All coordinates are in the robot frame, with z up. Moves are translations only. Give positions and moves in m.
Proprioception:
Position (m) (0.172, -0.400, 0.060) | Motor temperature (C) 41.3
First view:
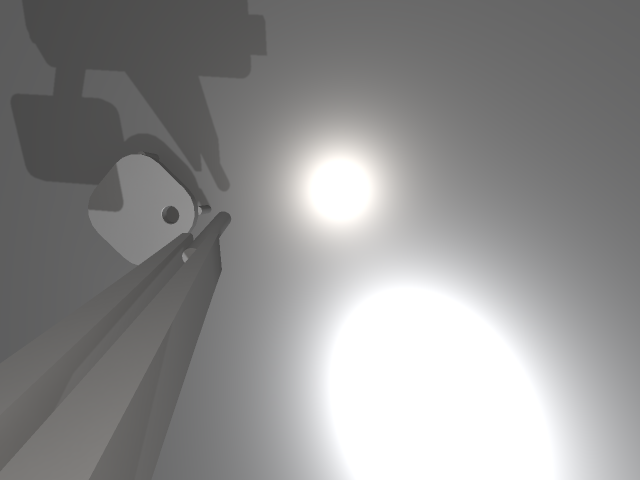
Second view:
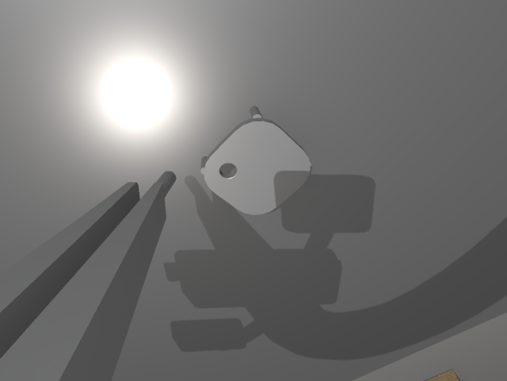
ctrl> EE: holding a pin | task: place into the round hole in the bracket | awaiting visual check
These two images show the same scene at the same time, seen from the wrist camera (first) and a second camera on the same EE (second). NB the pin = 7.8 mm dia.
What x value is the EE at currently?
0.172
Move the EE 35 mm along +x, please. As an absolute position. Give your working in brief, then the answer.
Now at (0.172, -0.400, 0.060)
Move by (0.035, 0.000, 0.000)
x: 0.172 + 0.035 = 0.207
y: -0.400 + 0.000 = -0.400
z: 0.060 + 0.000 = 0.060
So: (0.207, -0.400, 0.060)
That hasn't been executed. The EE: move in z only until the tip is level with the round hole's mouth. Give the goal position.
(0.172, -0.400, 0.054)
